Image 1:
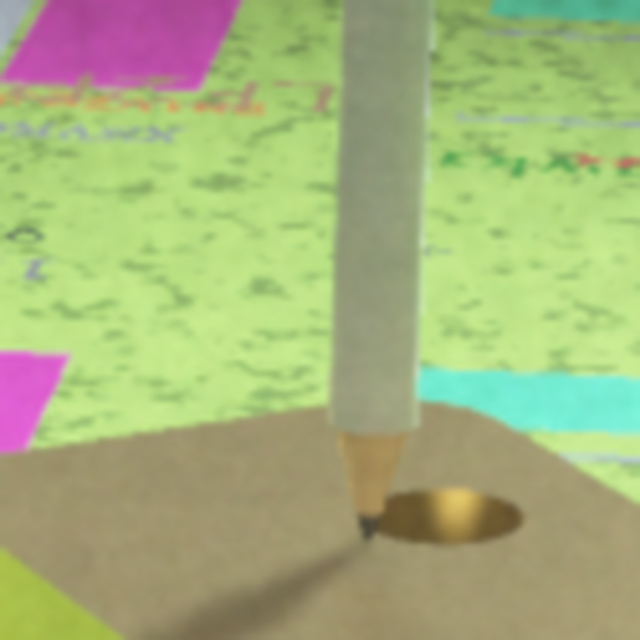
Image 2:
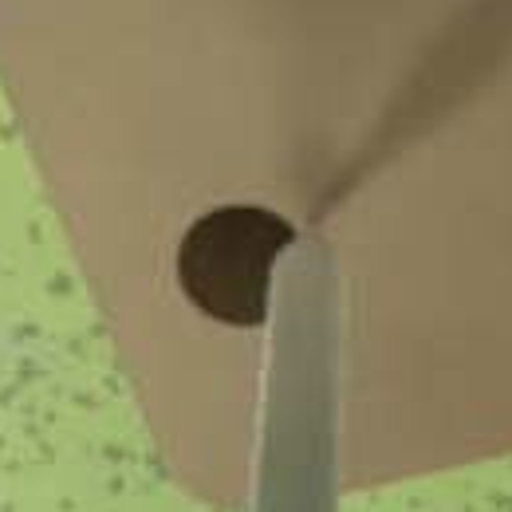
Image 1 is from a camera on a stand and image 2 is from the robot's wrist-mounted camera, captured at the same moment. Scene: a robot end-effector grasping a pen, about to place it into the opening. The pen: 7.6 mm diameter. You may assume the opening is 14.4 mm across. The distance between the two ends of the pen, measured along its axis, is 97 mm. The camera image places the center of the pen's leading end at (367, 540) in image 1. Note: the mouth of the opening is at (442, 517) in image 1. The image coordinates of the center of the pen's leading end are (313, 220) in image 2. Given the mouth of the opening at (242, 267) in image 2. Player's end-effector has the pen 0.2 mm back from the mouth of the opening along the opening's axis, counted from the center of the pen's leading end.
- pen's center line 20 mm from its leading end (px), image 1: (375, 315)
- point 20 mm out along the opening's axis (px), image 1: (446, 298)
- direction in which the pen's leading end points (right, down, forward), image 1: [-0.05, 0.97, 0.22]
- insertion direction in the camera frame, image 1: [-0.04, 0.96, 0.27]
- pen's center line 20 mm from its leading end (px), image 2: (306, 325)
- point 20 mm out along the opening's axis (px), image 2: (236, 365)
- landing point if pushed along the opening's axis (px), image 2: (313, 219)
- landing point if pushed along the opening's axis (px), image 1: (367, 542)

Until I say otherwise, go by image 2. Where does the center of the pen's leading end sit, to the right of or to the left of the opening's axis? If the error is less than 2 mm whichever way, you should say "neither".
right

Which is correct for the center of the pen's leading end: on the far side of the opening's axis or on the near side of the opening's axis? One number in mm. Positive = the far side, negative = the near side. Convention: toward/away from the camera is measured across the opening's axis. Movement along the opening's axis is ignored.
-6

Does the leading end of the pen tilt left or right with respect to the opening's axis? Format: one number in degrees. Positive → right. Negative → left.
2

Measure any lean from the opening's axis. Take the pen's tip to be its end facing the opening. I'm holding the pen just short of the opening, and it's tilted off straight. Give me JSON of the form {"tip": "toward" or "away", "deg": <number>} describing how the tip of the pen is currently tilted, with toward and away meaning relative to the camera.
{"tip": "toward", "deg": 3}

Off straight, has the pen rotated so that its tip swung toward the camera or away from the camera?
Toward the camera
